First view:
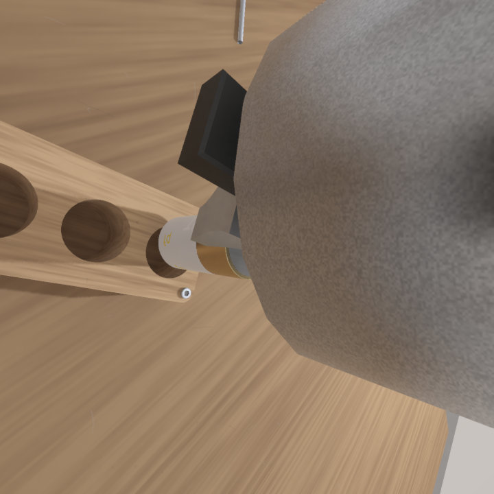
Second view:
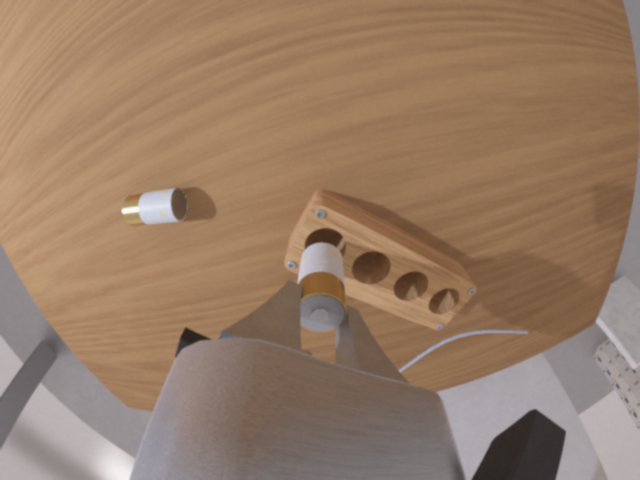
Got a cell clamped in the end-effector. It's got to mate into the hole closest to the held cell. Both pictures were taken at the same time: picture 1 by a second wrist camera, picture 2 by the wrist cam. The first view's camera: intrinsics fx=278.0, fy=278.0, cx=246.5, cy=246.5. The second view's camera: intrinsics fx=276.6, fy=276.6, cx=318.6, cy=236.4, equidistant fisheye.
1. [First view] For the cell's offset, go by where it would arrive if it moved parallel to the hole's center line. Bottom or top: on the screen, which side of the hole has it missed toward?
top
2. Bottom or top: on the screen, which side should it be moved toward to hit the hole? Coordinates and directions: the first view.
bottom
